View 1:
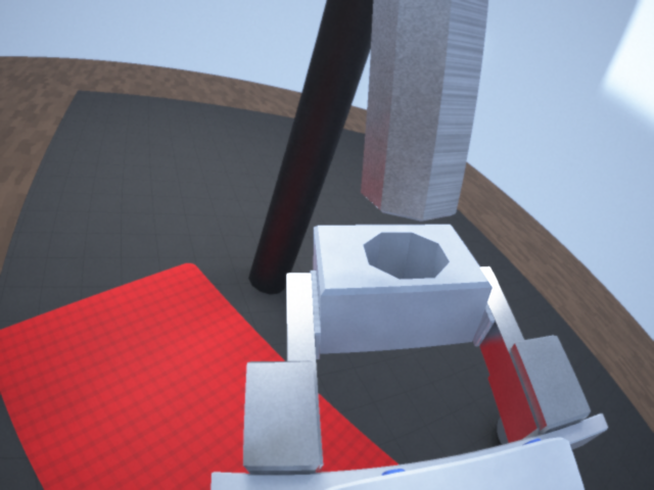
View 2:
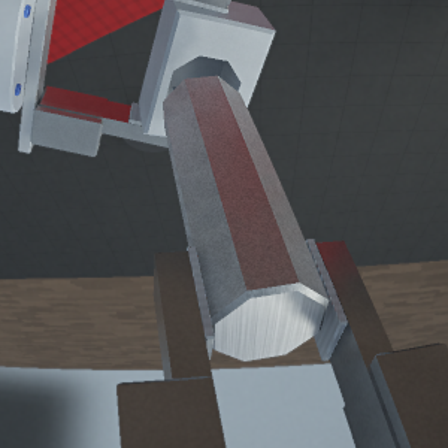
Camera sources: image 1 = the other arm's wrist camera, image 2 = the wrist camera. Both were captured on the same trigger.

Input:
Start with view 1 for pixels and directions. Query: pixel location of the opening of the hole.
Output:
(406,253)
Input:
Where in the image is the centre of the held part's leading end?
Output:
(410,198)
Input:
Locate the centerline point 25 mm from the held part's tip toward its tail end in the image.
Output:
(422,115)
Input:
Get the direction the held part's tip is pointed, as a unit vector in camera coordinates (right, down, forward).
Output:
[-0.03, 0.84, 0.55]
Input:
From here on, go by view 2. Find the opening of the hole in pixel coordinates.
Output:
(203,89)
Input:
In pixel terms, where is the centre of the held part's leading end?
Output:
(201,109)
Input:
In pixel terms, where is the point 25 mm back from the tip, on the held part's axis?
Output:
(214,149)
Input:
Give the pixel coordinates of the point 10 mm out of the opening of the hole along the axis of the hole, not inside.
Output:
(208,102)
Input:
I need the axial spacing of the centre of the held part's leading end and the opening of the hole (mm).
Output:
24
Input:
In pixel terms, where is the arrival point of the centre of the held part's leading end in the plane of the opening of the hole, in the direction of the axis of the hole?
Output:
(190,78)
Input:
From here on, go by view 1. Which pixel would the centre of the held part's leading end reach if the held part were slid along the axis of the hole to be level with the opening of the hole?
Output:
(400,264)
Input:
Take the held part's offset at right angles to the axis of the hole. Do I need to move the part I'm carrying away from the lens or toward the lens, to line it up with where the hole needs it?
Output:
I need to move it away from the lens.
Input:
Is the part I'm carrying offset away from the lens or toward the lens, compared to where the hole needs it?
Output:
It's offset toward the lens.
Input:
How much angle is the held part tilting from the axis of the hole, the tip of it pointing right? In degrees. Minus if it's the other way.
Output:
0
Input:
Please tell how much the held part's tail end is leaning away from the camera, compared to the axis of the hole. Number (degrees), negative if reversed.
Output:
0
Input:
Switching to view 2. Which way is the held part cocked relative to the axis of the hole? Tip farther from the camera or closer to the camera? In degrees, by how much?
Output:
0°
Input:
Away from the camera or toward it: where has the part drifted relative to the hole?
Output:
Toward it
